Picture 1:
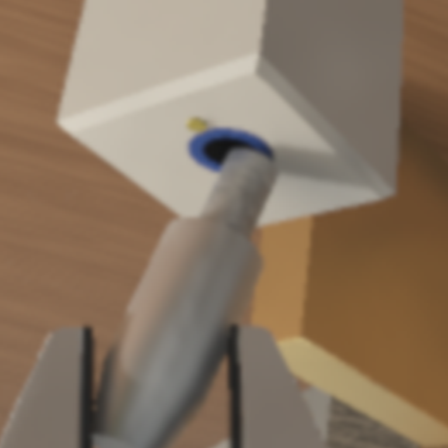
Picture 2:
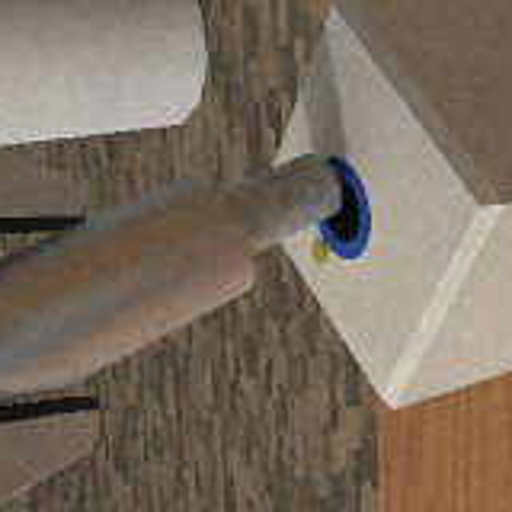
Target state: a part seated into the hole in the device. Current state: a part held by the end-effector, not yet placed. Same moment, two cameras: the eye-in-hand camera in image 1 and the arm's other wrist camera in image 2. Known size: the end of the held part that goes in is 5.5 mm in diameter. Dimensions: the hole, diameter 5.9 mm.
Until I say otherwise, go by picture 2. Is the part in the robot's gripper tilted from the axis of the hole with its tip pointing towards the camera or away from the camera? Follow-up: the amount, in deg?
Towards, 1 deg
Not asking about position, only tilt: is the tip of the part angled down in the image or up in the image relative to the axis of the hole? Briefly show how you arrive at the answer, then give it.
Tip at (327, 179)
20 mm back along its center line: (105, 287)
If it were straight, that would be at (82, 220)
The difference has a component of 70.5 px down in the image
At about 13.79 px/mm, that's 70.5 / 13.79 = 5.1 mm
Its back end leans asin(5.1 / 20) = 15° that way, so its tip points up in the image
So: Up
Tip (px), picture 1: (255, 160)
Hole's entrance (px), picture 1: (230, 152)
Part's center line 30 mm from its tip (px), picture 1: (136, 420)
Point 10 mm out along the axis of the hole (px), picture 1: (218, 238)
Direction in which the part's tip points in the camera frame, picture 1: [0.38, -0.87, 0.32]
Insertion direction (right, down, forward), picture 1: [0.13, -0.94, 0.31]
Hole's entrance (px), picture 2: (340, 208)
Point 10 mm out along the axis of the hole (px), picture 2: (229, 229)
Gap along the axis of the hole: 0.6 mm
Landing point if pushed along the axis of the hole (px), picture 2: (334, 178)
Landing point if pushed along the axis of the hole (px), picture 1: (256, 155)
